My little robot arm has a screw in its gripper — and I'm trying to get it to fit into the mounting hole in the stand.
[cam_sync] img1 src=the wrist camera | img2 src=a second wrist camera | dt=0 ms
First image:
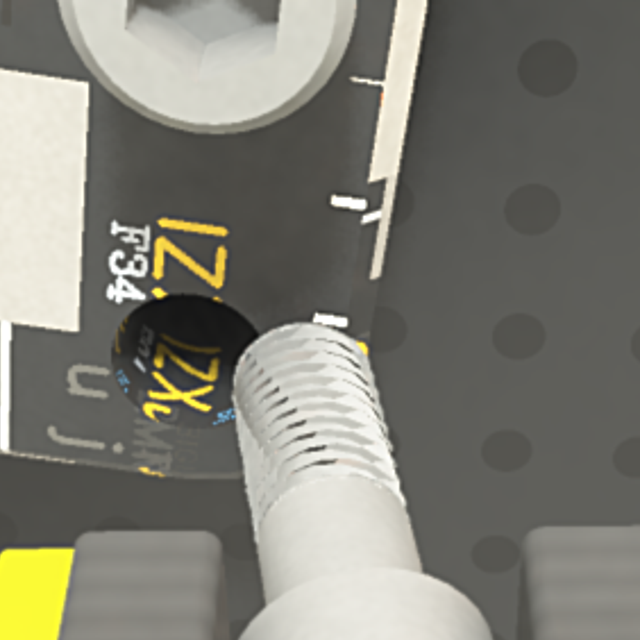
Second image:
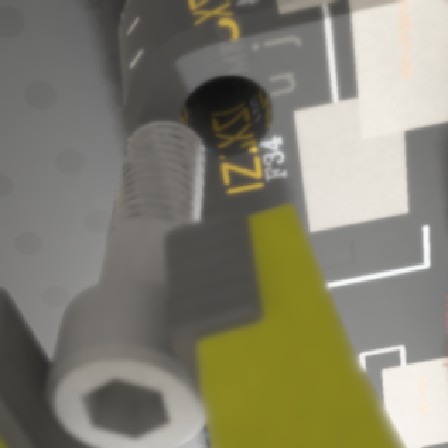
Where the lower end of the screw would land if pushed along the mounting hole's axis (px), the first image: [303, 361]
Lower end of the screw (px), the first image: [301, 381]
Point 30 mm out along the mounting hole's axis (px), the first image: [136, 637]
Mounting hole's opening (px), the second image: [226, 117]
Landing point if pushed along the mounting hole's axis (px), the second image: [164, 142]
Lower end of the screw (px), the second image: [165, 153]
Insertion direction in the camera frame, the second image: [-0.04, -0.66, 0.75]

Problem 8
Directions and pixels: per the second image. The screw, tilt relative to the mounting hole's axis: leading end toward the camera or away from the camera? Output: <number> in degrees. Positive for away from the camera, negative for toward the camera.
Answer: -2

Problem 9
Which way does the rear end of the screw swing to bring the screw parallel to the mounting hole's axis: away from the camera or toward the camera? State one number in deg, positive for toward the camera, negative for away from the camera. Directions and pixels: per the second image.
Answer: 2

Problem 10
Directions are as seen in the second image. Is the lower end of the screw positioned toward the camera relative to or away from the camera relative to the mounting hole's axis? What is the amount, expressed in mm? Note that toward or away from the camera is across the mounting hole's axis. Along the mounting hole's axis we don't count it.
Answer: Away, 1.8 mm

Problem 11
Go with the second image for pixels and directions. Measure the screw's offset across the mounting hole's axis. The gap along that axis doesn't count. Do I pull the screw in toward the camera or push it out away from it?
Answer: Pull it in toward the camera, 1.8 mm.
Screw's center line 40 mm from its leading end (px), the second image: [127, 401]
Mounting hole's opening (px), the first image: [190, 363]
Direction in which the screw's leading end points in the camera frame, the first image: [-0.14, -0.66, 0.74]

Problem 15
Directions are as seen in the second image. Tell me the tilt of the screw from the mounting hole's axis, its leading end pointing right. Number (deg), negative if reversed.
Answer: 10

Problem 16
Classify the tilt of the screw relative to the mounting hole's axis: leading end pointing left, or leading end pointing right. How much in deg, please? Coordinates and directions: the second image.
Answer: Right, 10 deg
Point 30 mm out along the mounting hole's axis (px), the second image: [260, 268]
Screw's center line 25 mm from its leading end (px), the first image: [347, 605]

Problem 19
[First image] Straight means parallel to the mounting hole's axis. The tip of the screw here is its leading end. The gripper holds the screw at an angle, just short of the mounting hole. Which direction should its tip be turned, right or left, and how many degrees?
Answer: Right, 10 degrees
